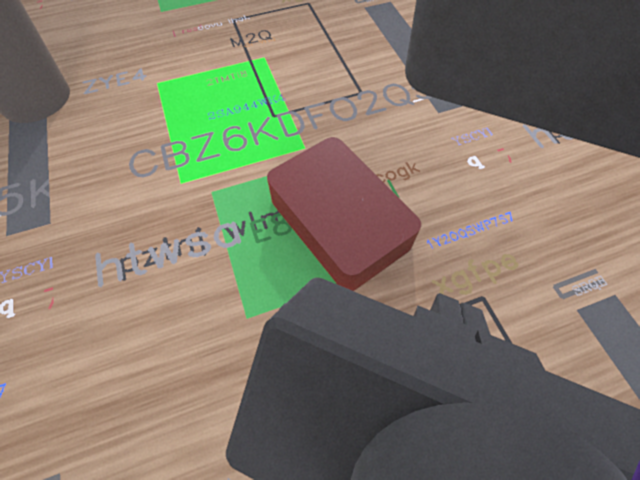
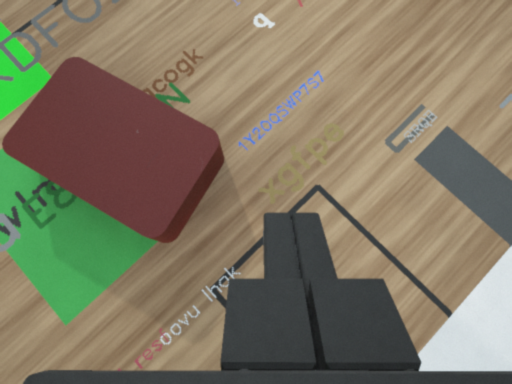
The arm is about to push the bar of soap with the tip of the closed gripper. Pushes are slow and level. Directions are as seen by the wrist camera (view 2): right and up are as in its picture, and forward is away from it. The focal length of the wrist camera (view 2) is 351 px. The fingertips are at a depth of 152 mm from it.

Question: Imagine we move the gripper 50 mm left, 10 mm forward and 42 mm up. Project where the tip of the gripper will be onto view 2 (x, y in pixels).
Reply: (180, 133)

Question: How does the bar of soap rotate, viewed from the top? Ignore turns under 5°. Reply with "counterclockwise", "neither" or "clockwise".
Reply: counterclockwise
